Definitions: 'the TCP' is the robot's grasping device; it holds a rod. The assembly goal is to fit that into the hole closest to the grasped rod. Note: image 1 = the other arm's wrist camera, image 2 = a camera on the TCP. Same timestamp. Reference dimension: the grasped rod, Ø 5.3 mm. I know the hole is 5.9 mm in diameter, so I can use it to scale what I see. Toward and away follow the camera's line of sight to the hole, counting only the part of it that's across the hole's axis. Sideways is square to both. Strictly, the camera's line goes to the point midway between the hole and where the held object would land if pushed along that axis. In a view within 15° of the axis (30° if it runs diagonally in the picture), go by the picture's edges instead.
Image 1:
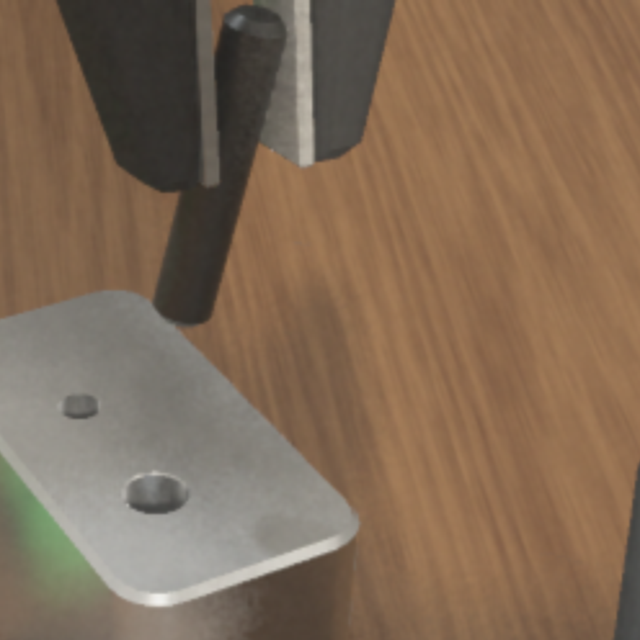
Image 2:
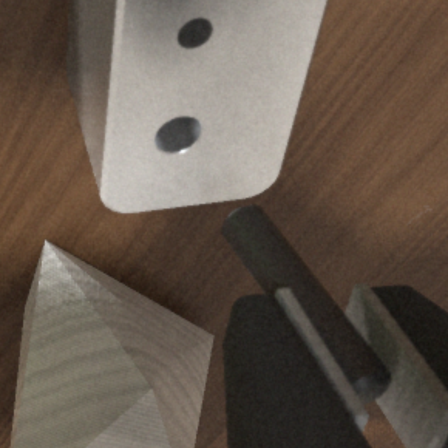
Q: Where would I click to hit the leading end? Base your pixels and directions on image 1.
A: (180, 316)
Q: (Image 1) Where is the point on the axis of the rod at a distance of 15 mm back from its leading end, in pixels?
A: (221, 159)
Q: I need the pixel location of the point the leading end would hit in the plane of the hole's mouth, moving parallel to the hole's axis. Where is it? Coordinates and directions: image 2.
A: (202, 125)
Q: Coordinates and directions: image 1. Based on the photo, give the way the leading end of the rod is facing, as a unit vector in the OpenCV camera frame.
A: [-0.21, 0.78, 0.59]
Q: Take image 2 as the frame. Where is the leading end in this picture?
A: (239, 217)
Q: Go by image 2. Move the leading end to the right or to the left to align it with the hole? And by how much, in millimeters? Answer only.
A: Left, 3.1 mm
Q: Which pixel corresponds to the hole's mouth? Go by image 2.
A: (178, 135)
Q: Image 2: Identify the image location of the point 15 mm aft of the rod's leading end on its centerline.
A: (306, 306)
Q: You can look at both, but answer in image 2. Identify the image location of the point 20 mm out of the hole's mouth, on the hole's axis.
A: (218, 241)
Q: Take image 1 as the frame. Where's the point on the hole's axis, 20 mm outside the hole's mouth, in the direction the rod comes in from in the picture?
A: (157, 307)
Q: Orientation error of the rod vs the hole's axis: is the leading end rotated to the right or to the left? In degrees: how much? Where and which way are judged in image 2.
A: Left, 11.2°
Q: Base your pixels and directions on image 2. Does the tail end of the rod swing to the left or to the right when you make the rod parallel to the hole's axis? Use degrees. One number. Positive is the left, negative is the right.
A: 11.2
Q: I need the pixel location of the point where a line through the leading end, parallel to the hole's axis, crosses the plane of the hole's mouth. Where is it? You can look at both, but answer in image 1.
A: (177, 477)
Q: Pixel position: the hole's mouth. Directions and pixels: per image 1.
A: (155, 493)
